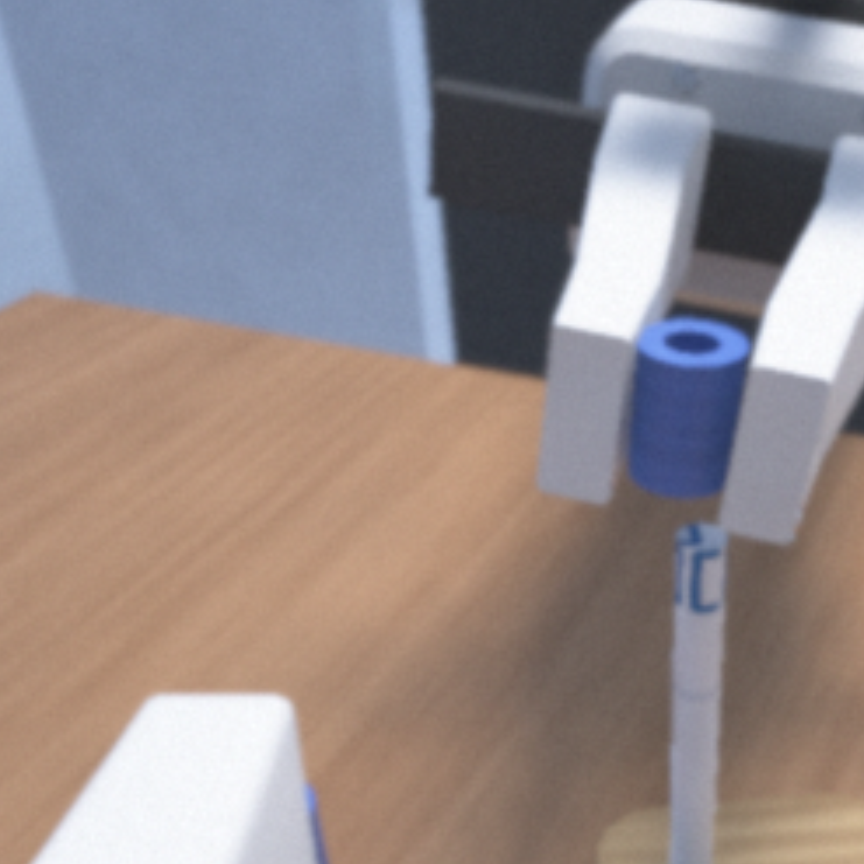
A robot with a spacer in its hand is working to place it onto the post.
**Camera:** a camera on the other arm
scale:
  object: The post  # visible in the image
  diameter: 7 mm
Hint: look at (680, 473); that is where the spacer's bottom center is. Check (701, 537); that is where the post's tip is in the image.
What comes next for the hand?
Swing the spacer's back end 4° left, pivoting on its bottom. Shift the spacer 3 mm right and 1 mm towards the camera. Then push it straight on.
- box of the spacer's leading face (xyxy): [627, 448, 733, 499]
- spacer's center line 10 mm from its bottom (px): (686, 405)
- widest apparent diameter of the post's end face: 51 px
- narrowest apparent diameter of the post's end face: 27 px
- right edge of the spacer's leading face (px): (733, 477)
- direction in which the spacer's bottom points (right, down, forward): [-0.04, 0.81, 0.58]
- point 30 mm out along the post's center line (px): (708, 333)

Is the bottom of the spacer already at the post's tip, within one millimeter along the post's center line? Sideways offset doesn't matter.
no
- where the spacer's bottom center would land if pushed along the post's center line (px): (679, 531)
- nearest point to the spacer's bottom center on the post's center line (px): (703, 478)
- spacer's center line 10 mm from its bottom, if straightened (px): (681, 406)
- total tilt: 4°
